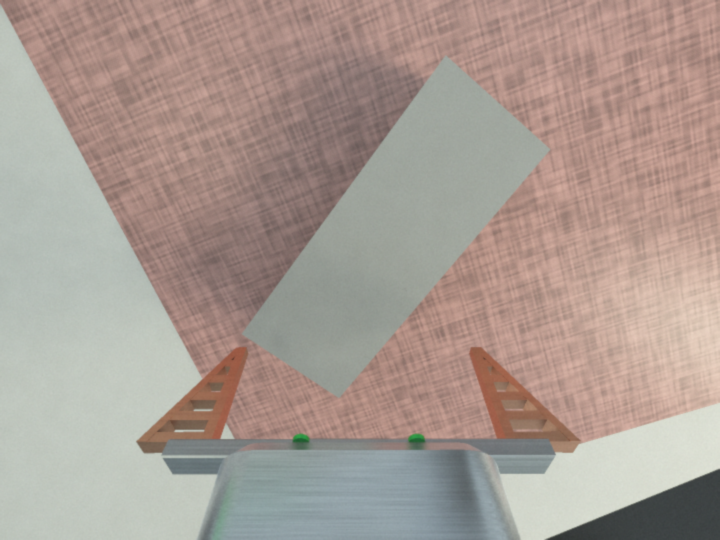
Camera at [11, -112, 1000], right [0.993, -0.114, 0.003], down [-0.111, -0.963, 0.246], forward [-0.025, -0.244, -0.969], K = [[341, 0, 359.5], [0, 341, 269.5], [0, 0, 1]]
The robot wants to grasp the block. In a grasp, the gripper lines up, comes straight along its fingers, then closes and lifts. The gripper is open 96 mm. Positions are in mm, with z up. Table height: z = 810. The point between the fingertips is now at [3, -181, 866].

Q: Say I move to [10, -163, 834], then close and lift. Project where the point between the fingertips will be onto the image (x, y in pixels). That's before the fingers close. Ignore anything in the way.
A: [369, 286]

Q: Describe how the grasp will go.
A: A finger hits the block on the way in.

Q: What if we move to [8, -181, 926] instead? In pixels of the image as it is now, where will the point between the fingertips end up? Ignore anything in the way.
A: [377, 457]
